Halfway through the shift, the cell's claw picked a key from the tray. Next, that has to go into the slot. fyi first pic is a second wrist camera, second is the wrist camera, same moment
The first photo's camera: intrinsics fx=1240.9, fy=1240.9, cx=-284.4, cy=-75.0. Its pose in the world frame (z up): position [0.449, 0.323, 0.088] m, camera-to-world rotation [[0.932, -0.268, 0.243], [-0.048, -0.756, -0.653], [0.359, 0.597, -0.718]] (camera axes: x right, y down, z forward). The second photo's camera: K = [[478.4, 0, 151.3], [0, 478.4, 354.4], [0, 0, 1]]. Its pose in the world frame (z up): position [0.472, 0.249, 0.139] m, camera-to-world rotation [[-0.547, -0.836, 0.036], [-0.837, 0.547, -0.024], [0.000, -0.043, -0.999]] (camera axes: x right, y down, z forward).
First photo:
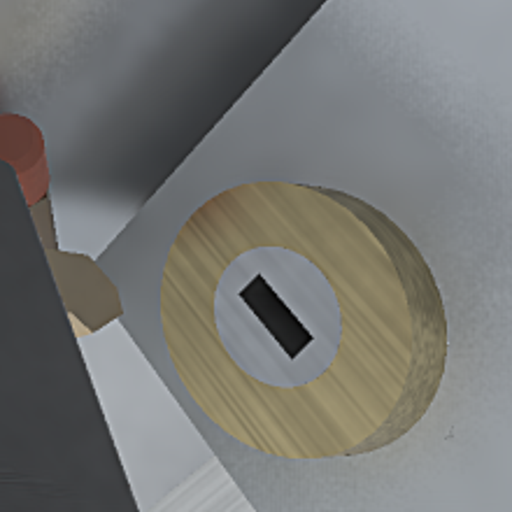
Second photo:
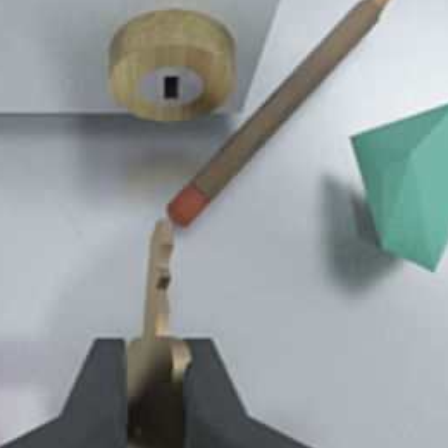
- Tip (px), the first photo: (107, 304)
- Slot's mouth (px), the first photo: (275, 315)
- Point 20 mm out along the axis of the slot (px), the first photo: (149, 312)
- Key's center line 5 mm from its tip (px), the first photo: (72, 300)
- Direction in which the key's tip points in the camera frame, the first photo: [0.77, 0.25, 0.59]
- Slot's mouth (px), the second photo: (171, 87)
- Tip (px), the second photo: (164, 221)
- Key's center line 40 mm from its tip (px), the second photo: (148, 421)
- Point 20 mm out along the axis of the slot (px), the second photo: (171, 184)
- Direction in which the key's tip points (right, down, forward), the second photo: [0.08, -1.00, 0.04]
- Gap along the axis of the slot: 27.8 mm
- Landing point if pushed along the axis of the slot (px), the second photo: (164, 86)
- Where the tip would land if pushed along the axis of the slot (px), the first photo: (289, 309)

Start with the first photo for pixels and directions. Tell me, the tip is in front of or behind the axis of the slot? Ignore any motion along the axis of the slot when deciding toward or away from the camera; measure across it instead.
In front

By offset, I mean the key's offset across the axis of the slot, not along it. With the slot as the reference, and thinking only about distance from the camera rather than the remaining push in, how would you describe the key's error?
Closer to the camera than the target

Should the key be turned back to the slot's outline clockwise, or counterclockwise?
counterclockwise

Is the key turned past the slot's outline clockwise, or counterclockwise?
clockwise

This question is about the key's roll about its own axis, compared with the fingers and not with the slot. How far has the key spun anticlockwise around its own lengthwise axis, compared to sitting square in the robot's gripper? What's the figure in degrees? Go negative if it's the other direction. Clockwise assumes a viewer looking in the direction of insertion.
-25

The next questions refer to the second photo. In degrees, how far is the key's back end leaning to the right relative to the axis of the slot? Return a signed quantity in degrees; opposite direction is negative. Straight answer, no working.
-5

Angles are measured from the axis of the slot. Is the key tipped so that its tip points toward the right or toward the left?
Its tip points toward the right.

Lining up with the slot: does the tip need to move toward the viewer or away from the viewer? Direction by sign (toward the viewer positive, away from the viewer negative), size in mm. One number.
-0.5

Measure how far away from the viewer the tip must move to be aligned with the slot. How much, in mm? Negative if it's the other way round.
+0.5
